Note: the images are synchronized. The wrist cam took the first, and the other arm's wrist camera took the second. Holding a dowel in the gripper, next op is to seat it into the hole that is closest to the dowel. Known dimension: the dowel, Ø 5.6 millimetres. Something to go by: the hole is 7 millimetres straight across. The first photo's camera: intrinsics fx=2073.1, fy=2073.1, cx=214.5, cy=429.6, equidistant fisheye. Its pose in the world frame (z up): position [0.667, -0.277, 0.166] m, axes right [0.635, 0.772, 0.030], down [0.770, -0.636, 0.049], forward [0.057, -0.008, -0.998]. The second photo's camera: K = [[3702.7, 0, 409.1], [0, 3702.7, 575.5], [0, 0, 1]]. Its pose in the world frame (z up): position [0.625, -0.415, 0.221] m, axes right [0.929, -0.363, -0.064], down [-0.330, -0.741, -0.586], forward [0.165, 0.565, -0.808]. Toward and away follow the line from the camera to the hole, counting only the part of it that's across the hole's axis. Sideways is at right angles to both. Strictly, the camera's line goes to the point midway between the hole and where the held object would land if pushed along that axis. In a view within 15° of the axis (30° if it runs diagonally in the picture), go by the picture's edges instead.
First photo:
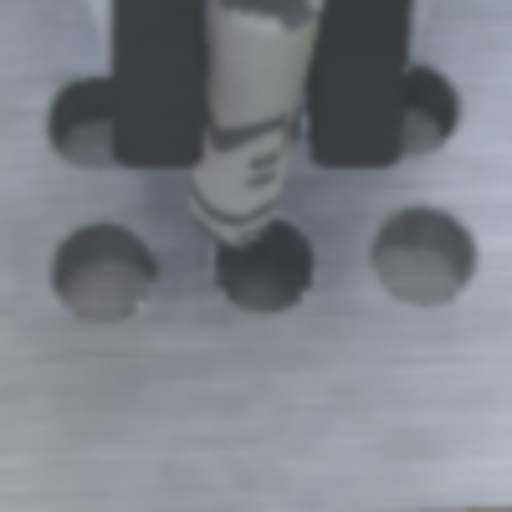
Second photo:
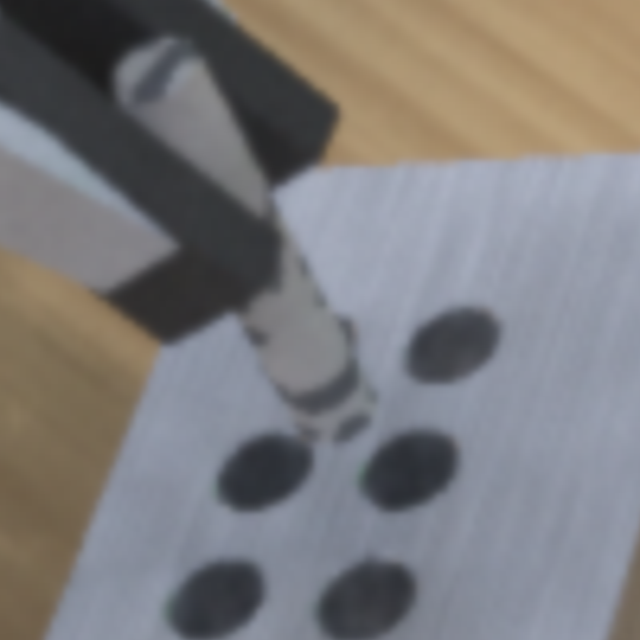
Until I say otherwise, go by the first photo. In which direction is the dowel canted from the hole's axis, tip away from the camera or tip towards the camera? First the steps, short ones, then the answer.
Tip at x=232, y=207
20 mm back along its center line: x=254, y=78
If it were straight, that would be at x=240, y=86
The difference has a component of 9.4 px away from the camera
At about 16.16 px/mm, that's 9.4 / 16.16 = 0.6 mm
Its rear end leans asin(0.6 / 20) = 2° that way, so its tip points towards the camera
Answer: towards

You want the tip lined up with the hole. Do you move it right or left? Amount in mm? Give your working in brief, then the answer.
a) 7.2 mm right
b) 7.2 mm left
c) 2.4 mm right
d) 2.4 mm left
Tip at x=232, y=207, hole at x=264, y=261
Gap along the axis ≈ 7.6 mm
Pushed straight in, it lands at x=230, y=245
Its miss has a component of 35.5 px left
Scale that way ≈ 14.5 px/mm
Offset = 35.5 / 14.5 = 2.4 mm
Answer: c

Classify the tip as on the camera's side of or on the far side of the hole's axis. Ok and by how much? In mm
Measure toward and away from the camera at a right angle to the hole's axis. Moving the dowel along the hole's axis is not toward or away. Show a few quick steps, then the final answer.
The first photo: tip at x=232, y=207, hole at x=264, y=261
The second photo: tip at x=342, y=421, hole at x=408, y=467
Let g be the gap along the axis, d the offset away from the first photo's camera, and s the offset to the right in the first photo
s ≈ -2.4 mm
In the first photo it looks 3.3 mm out along the axis: 0.32 g + 0.95 d + 0.03 s = 3.3
In the second photo it looks 4.8 mm out along the axis: 0.72 g + 0.49 d + 0.49 s = 4.8
Solving: g = 7.6 mm, d = 1.0 mm
Answer: far side, 1.0 mm
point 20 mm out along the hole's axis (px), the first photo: x=276, y=155
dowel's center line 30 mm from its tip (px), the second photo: x=163, y=87
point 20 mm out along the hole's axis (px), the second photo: x=302, y=269
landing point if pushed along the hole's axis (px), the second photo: x=382, y=494
